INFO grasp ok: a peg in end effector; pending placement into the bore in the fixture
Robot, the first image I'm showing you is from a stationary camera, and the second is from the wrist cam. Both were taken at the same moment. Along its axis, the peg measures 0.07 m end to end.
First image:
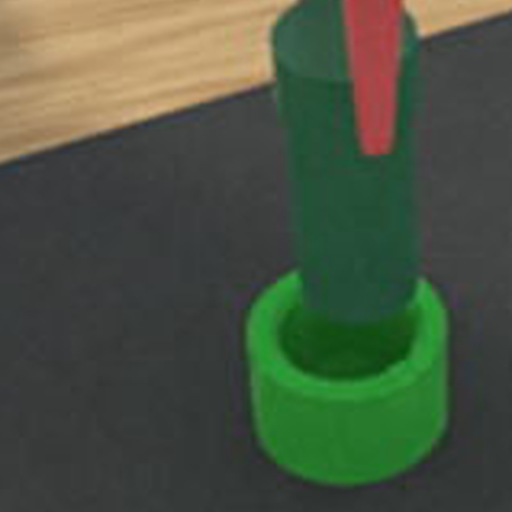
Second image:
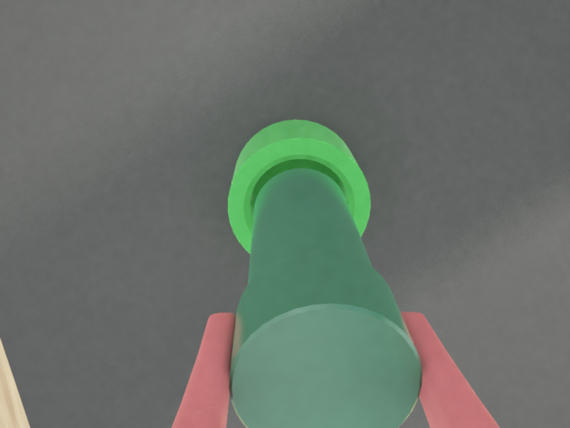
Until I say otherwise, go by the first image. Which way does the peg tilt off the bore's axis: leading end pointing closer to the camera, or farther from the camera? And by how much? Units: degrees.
0°
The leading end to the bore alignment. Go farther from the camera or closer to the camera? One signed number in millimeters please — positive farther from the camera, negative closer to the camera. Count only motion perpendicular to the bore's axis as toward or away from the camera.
-1
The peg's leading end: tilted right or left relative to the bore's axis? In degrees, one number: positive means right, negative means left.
1
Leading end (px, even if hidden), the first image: [359, 287]
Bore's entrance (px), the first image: [347, 325]
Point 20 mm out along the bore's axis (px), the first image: [343, 258]
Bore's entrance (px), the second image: [299, 208]
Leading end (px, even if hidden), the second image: [300, 210]
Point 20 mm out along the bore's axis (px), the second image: [303, 236]
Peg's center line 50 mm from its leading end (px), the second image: [315, 312]
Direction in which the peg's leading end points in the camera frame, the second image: [-0.03, -0.39, 0.92]
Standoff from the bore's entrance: 10 mm
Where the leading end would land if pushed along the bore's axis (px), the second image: [298, 198]
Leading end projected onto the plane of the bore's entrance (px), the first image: [361, 320]
